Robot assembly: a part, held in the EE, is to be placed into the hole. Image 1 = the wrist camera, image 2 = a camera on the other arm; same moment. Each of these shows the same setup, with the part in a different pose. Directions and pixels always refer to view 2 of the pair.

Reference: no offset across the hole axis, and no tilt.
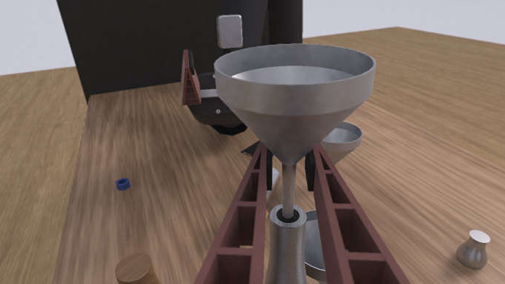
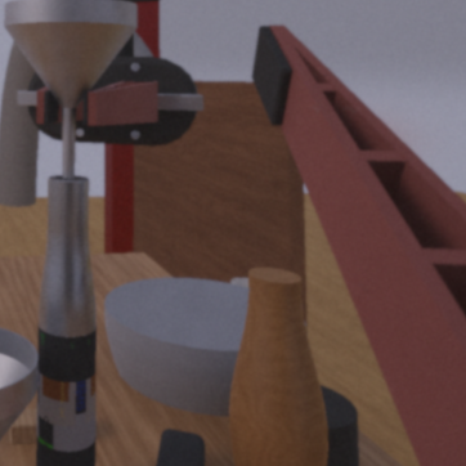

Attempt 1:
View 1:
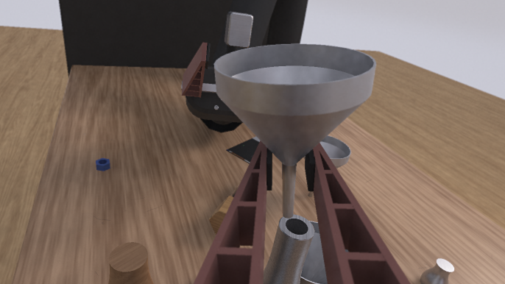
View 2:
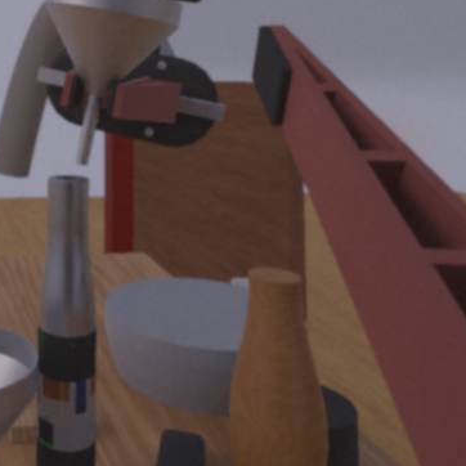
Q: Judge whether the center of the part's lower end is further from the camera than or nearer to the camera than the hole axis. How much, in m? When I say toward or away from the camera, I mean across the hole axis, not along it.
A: 0.0013 m nearer
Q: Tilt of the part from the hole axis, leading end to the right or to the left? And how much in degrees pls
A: 11° left
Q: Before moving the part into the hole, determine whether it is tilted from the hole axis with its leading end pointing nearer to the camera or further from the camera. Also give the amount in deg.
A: 2° further
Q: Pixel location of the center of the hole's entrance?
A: (68, 178)

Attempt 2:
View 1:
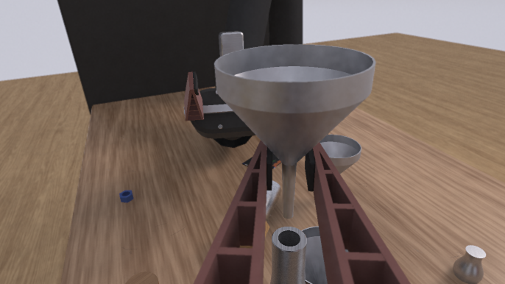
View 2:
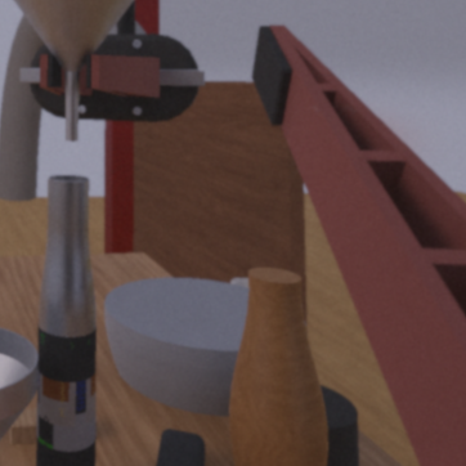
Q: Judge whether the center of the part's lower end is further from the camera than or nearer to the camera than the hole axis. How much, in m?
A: 0.0008 m further
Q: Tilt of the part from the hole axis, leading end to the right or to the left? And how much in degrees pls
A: 0°
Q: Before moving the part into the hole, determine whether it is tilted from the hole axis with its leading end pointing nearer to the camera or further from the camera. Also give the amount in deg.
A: 0°
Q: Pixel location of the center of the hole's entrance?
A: (68, 178)

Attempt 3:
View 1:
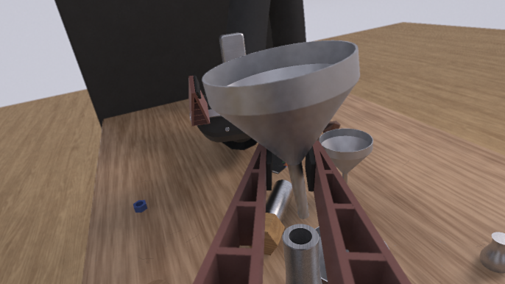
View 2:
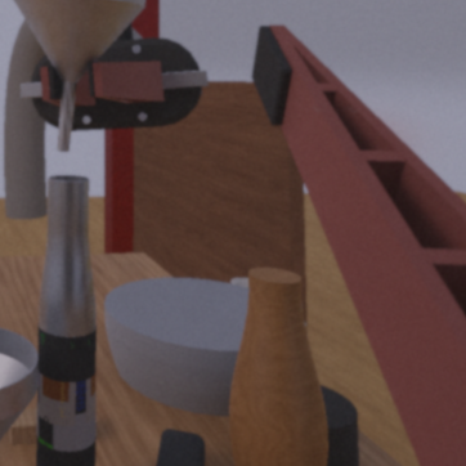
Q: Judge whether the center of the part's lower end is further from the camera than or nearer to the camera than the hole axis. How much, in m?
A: 0.0009 m nearer
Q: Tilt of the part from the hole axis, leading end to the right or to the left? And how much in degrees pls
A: 5° left
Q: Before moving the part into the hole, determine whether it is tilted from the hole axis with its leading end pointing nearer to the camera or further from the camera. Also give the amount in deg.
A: 2° further
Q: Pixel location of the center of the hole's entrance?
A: (68, 178)

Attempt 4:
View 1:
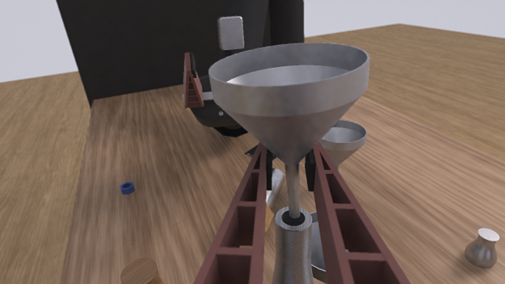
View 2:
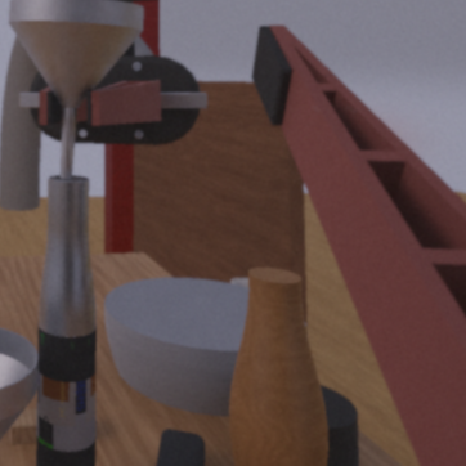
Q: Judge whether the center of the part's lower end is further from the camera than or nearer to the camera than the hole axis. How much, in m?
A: 0.0016 m nearer
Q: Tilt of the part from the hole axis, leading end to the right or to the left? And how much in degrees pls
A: 3° left
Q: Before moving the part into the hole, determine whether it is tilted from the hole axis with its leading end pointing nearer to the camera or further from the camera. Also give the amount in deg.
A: 1° further
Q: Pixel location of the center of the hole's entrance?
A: (68, 178)
